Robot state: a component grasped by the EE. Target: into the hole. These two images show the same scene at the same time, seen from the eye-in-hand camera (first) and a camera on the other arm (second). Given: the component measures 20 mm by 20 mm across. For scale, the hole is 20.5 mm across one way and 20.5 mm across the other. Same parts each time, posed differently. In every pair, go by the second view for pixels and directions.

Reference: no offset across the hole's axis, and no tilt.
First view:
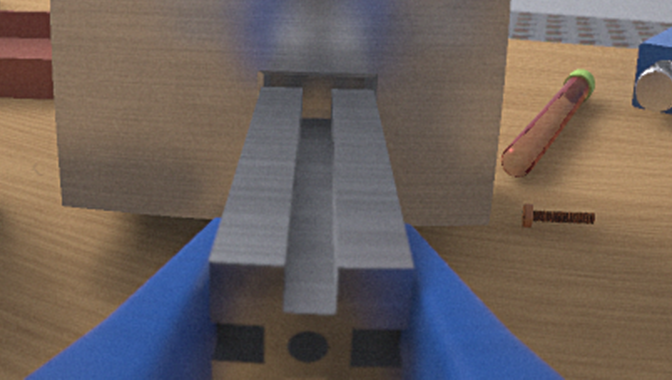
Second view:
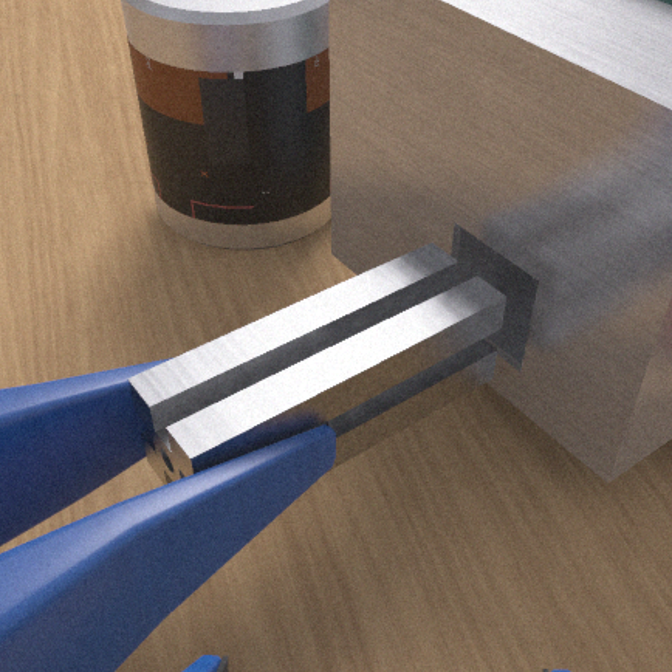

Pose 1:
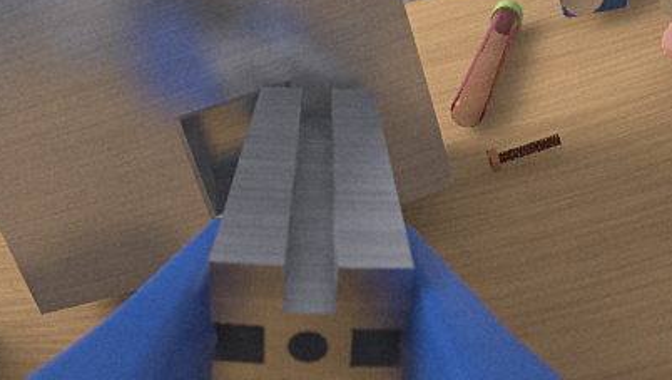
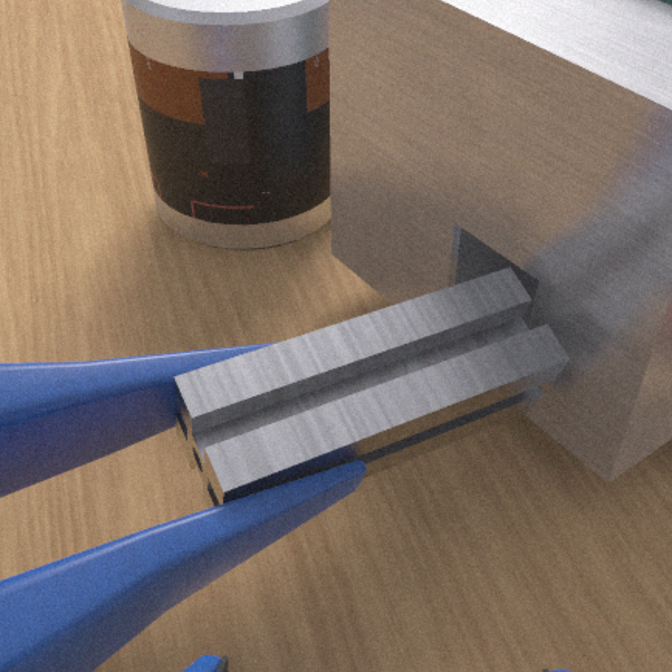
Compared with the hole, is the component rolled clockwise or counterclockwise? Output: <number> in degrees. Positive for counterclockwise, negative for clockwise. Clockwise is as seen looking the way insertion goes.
-19
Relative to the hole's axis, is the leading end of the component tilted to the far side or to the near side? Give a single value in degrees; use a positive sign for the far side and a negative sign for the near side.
-5
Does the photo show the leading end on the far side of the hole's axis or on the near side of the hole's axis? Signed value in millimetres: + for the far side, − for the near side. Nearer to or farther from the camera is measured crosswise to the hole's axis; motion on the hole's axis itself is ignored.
-7.2
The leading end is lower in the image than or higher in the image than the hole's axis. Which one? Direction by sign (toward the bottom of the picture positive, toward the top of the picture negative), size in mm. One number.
+10.0
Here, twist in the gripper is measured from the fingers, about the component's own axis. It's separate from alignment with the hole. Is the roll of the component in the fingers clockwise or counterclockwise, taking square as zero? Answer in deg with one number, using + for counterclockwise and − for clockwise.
0
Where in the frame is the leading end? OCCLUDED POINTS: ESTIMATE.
[520, 341]
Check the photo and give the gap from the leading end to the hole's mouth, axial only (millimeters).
3.3
